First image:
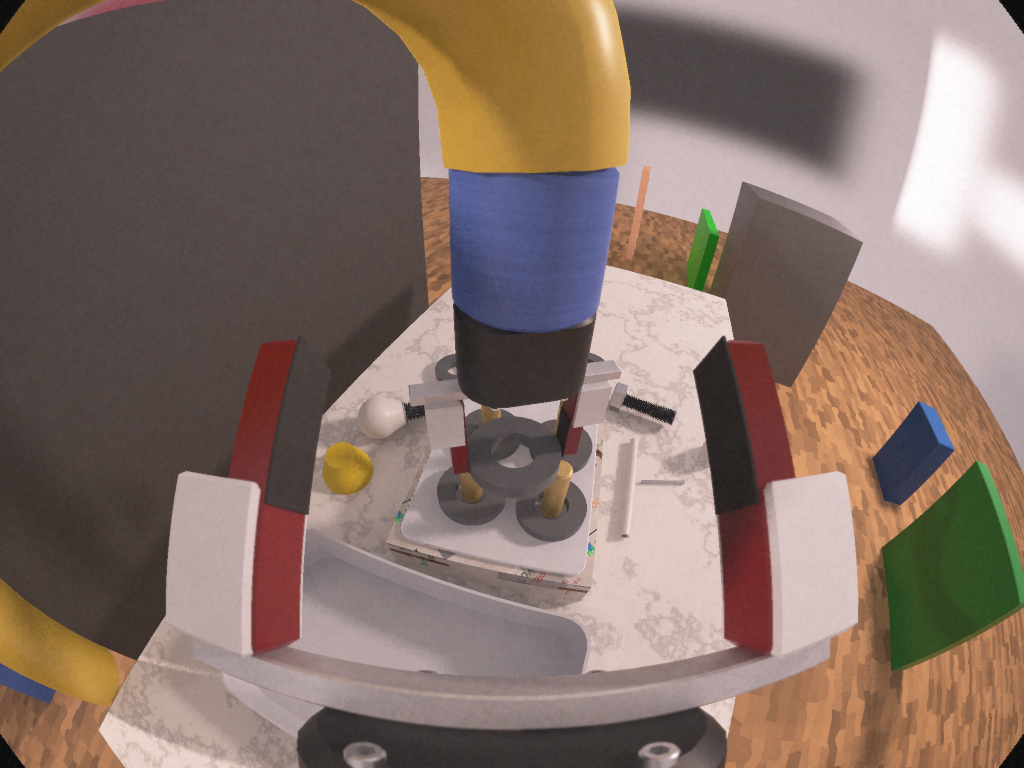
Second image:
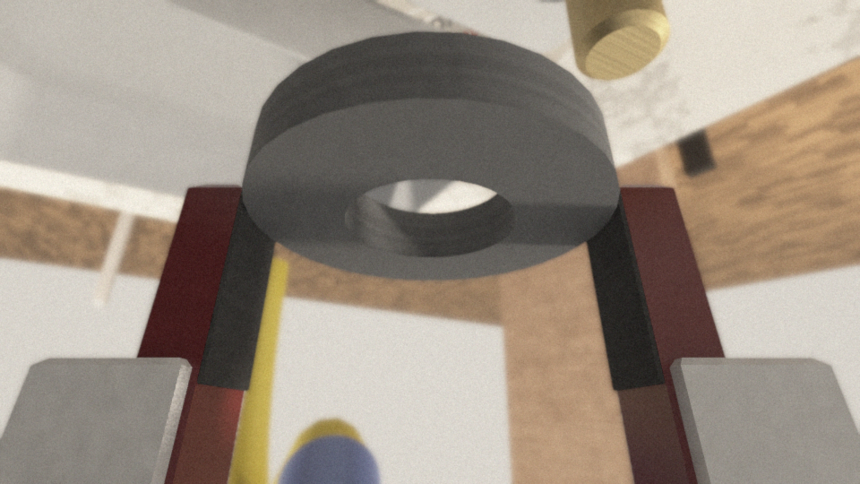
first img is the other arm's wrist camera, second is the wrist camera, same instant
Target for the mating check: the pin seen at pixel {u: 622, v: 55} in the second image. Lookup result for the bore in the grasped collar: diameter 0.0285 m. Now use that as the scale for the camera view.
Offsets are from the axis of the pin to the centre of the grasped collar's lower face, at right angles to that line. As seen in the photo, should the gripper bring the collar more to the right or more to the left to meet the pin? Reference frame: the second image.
It should bring it more to the right.
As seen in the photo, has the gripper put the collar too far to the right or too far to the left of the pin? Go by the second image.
It has put it too far to the left.
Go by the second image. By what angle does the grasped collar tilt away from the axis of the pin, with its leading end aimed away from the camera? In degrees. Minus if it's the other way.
3
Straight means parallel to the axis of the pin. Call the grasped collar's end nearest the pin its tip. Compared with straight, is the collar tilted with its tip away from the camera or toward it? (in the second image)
It's tilted with its tip away from the camera.
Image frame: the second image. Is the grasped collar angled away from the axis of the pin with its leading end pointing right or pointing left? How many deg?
1 degree left
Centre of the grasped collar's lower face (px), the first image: (513, 460)
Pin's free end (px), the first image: (561, 468)
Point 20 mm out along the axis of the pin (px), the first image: (565, 451)
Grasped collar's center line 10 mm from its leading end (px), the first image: (514, 449)
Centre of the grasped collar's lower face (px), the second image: (430, 175)
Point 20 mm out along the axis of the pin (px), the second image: (641, 141)
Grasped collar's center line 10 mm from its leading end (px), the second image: (430, 224)
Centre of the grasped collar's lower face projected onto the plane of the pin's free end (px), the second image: (432, 66)
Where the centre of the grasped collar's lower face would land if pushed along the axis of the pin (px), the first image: (511, 481)
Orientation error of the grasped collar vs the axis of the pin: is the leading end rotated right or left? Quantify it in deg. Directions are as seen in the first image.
1 degree right
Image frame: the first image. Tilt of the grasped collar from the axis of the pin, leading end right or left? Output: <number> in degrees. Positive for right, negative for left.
1
